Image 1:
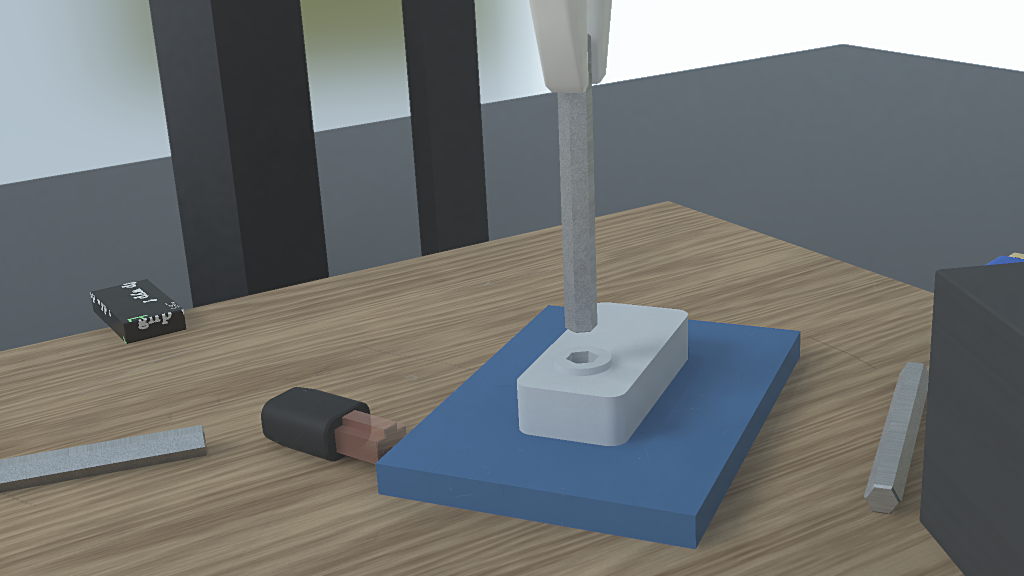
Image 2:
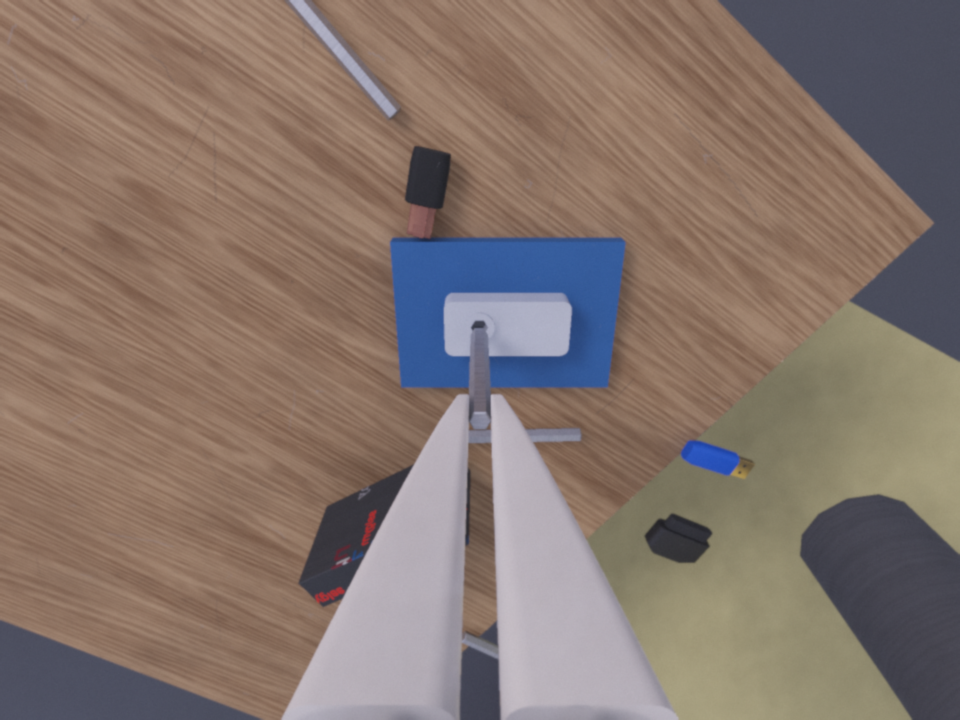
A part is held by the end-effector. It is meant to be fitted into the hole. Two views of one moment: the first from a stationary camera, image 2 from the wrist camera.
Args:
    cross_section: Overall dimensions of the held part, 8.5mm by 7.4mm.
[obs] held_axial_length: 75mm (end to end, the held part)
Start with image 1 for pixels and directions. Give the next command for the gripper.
It's lined up and straight, so slide it straight in.
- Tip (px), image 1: (581, 327)
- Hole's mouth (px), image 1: (582, 357)
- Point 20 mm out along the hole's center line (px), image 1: (579, 285)
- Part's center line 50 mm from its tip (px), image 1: (576, 138)
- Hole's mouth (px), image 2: (479, 327)
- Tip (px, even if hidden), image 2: (479, 334)
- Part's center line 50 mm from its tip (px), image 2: (479, 386)
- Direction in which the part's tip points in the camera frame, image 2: [0.00, -0.45, 0.89]
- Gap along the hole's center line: 8.3 mm
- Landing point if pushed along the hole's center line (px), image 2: (479, 327)
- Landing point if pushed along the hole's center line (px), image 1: (582, 357)
